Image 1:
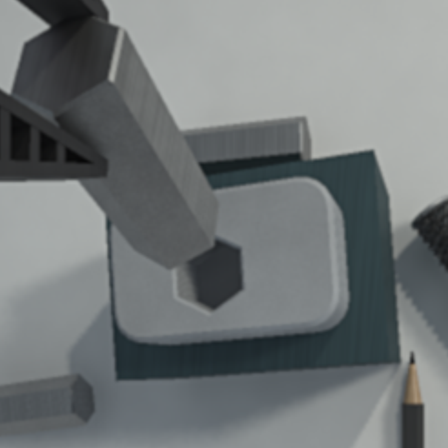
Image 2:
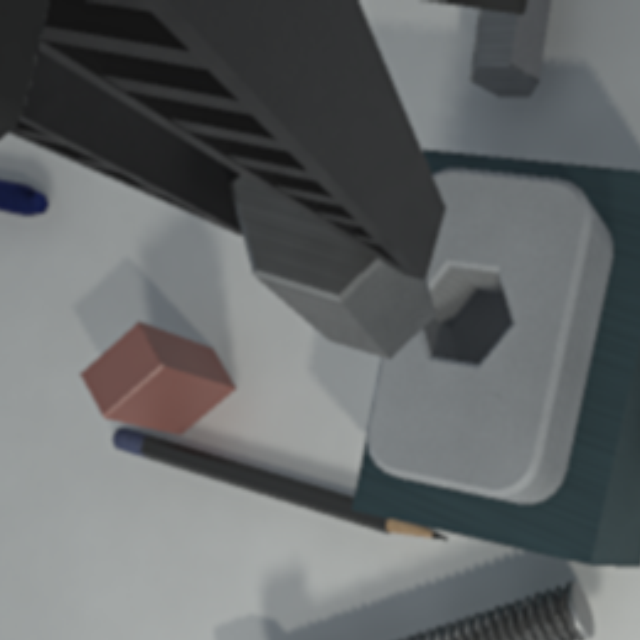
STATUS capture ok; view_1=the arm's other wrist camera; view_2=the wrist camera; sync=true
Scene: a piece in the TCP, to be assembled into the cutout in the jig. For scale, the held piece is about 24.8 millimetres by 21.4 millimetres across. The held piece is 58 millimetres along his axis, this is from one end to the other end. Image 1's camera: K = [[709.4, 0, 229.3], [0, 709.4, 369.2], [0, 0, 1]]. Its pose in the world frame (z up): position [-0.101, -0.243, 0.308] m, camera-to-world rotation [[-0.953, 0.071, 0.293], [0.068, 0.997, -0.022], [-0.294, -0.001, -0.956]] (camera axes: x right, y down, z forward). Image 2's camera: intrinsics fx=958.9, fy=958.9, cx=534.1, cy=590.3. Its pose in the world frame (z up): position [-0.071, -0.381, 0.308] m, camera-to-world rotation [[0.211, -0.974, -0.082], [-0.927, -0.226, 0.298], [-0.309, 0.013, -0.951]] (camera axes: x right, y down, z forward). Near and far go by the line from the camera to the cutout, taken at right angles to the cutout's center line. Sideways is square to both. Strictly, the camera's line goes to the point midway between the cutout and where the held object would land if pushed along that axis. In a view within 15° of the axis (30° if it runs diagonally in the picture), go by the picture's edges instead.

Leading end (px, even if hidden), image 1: (177, 228)
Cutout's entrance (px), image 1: (207, 273)
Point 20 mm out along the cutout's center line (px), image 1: (185, 264)
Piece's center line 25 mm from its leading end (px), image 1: (138, 170)
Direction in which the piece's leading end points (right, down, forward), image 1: [0.29, 0.35, 0.89]
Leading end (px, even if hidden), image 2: (375, 297)
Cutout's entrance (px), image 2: (462, 313)
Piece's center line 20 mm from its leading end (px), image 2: (359, 274)
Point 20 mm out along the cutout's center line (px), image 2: (429, 290)
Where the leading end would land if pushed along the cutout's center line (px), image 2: (469, 353)
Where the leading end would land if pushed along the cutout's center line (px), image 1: (233, 258)
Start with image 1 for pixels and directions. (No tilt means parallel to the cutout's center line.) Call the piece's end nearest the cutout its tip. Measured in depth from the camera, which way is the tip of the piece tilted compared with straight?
Toward the camera
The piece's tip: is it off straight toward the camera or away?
Toward, by 10°.
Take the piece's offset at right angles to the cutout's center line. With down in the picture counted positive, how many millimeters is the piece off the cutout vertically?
-7.9 mm
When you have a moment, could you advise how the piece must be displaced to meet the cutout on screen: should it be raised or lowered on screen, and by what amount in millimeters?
Lowered, 7.9 mm
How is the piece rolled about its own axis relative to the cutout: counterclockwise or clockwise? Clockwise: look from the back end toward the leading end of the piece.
Clockwise
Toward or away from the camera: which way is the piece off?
Toward the camera
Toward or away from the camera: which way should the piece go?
Away from the camera
